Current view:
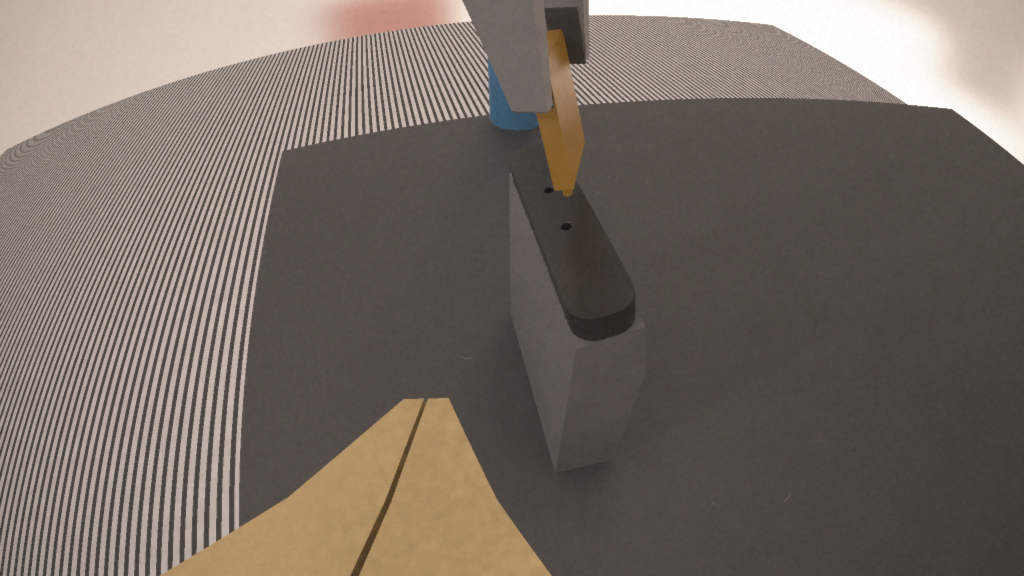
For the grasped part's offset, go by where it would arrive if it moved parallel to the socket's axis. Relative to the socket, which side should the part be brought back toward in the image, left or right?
Left

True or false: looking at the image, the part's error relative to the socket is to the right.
True

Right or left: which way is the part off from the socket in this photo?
It's off to the right.

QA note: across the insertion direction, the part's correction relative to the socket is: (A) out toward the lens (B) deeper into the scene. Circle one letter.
A

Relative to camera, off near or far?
Far

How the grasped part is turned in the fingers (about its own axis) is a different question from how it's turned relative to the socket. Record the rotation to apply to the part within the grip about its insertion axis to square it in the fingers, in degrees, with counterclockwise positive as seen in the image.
-11°

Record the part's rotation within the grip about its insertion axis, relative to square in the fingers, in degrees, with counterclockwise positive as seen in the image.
+11°

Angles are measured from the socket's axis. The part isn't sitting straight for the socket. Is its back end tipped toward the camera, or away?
Away

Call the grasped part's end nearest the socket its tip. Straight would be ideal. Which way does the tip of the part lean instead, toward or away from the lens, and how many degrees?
Toward the lens, 2°

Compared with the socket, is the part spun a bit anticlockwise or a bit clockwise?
clockwise

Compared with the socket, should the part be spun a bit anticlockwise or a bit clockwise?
anticlockwise
